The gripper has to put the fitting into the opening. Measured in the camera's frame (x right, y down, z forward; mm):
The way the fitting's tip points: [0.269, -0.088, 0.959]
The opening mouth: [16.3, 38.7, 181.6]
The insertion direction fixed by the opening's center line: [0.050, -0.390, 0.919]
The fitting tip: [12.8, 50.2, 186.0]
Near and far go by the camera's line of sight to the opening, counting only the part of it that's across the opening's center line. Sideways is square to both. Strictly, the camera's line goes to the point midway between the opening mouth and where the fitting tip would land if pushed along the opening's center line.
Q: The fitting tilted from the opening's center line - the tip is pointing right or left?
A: Right

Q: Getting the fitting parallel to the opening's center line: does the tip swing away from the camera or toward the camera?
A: Toward

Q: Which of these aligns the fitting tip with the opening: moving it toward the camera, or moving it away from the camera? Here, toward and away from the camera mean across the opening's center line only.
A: Toward

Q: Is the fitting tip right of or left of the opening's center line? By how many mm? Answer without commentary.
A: Left, 4.3 mm
